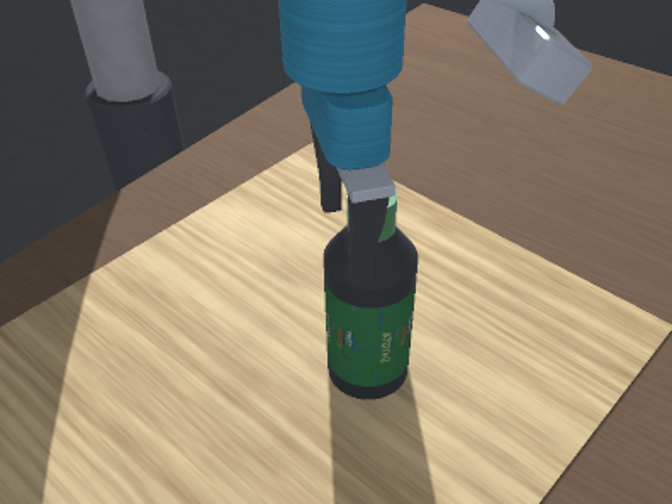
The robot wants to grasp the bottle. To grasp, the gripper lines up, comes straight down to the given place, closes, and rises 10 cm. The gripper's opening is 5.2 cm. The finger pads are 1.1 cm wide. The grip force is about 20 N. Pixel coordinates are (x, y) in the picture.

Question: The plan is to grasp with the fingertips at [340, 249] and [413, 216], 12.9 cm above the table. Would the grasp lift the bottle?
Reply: Yes.
